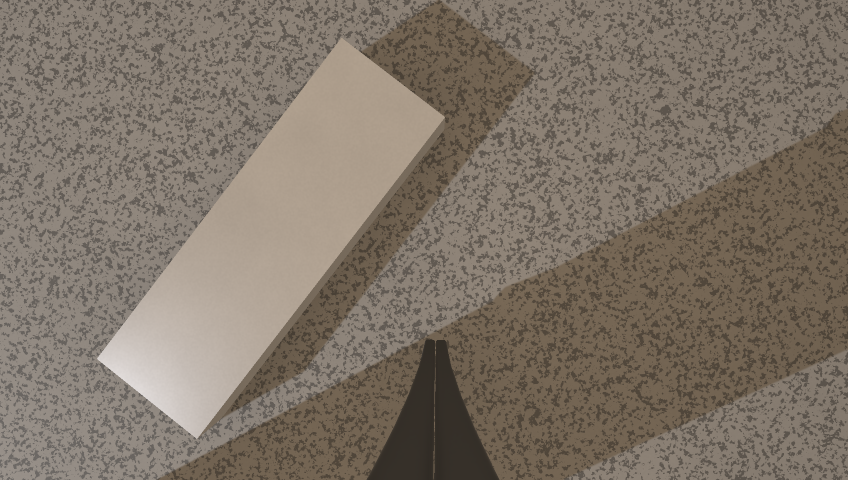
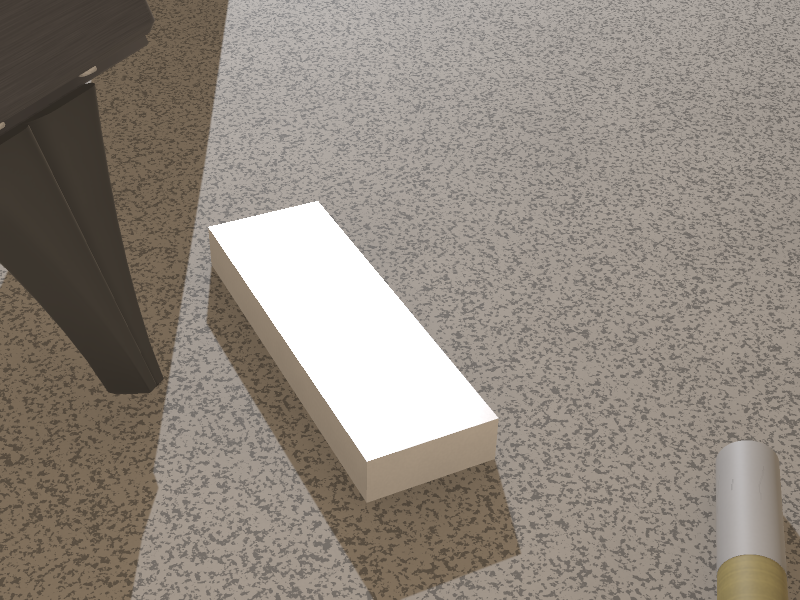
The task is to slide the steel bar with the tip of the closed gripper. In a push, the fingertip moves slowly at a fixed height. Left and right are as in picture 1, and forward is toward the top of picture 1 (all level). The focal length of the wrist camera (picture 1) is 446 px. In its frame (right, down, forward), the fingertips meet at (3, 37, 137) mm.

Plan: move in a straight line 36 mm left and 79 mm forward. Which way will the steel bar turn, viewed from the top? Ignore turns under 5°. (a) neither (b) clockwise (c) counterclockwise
c
